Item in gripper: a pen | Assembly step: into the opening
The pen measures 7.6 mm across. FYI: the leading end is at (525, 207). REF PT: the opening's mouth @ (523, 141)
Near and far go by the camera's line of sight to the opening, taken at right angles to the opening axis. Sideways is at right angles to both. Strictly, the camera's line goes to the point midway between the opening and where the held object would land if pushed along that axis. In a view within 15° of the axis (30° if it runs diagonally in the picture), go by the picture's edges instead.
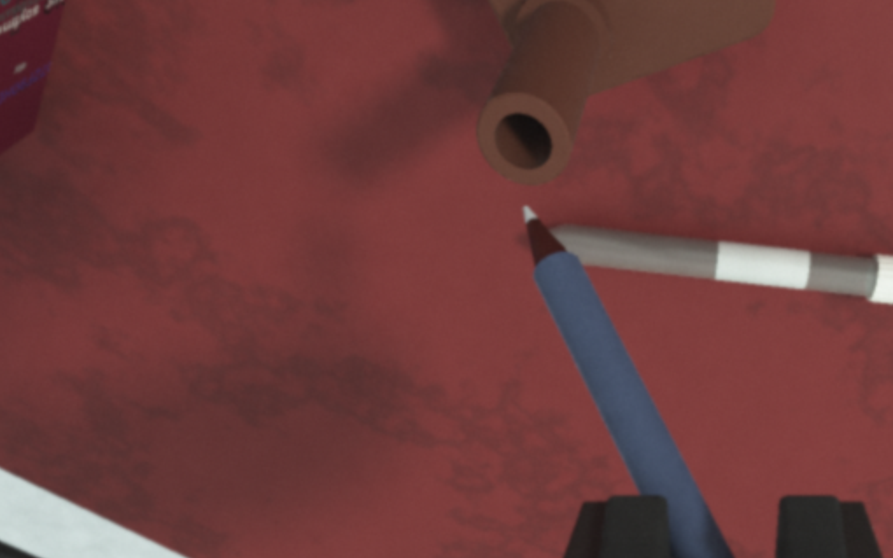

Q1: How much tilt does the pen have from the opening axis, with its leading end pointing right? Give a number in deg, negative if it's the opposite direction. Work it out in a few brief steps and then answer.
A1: Leading end at (525, 207)
50 mm back along its center line: (659, 473)
If it were straight, that would be at (450, 423)
The difference has a component of 224.0 px right
At about 8.0 px/mm, that's 224.0 / 8.0 = 28.0 mm
Its tail end leans asin(28.0 / 50) = 34° that way, so its leading end points left
Final answer: -34
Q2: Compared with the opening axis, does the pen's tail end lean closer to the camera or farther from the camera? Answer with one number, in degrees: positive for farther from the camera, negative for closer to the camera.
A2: 6
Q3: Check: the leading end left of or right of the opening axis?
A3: right
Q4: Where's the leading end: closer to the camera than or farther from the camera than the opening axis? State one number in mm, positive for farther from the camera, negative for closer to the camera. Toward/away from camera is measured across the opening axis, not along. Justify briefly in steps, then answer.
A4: Leading end at (525, 207), opening at (523, 141)
Gap along the axis ≈ 10.4 mm
Pushed straight in, it lands at (536, 177)
Its miss has a component of 26.3 px farther from the camera
Scale that way ≈ 5.62 px/mm
Offset = 26.3 / 5.62 = 4.7 mm
Final answer: 4.7
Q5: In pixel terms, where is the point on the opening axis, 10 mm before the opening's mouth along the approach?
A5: (512, 170)
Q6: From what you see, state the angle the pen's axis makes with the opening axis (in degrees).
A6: 35
